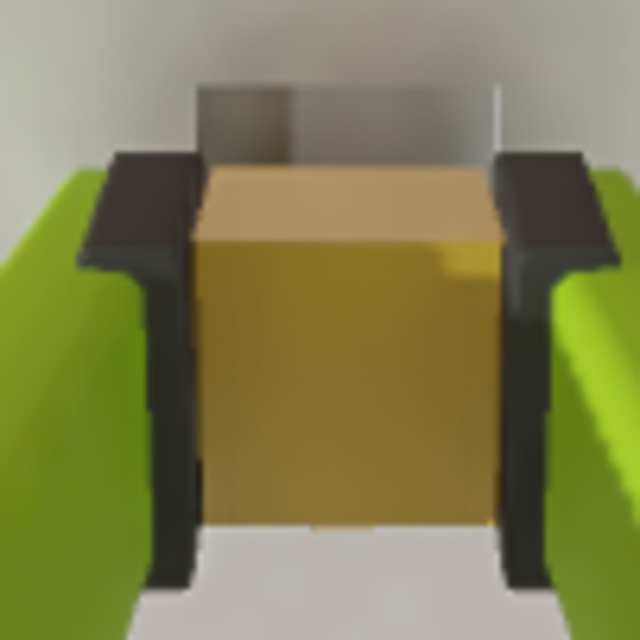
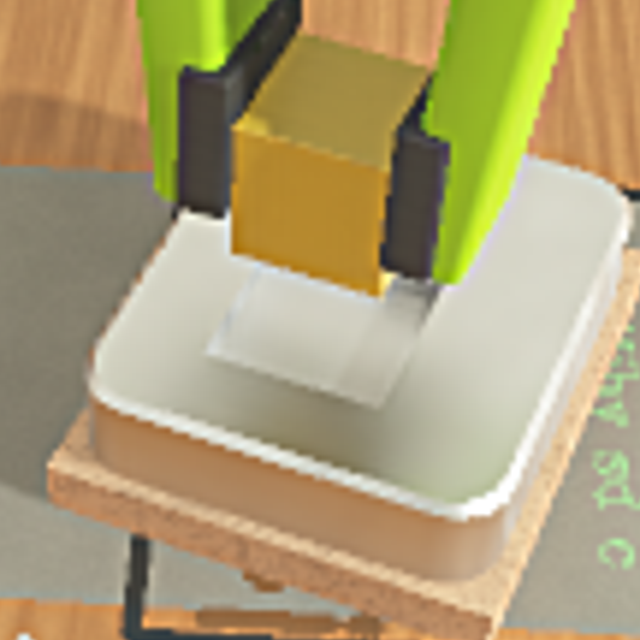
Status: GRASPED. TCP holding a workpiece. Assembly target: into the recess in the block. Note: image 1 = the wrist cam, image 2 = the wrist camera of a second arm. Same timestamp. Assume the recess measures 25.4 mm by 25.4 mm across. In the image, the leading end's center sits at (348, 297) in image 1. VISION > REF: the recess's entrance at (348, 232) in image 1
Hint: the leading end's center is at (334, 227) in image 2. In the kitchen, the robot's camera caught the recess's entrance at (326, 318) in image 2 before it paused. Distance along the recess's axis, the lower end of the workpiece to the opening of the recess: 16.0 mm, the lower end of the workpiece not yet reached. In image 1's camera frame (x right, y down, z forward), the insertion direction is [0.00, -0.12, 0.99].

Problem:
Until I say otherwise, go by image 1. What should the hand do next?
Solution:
It's lined up and straight, so guide it straight in.
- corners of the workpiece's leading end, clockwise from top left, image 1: (213, 167), (483, 167), (479, 421), (217, 421)
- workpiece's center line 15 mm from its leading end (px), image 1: (348, 358)
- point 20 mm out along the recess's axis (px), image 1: (348, 300)
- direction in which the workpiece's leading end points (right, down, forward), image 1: [0.00, -0.12, 0.99]
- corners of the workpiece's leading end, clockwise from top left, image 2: (291, 158), (434, 200), (380, 300), (231, 255)
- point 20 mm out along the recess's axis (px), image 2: (333, 209)
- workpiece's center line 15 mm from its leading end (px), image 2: (340, 138)
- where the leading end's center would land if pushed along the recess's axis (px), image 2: (328, 313)
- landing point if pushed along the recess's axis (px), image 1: (348, 243)
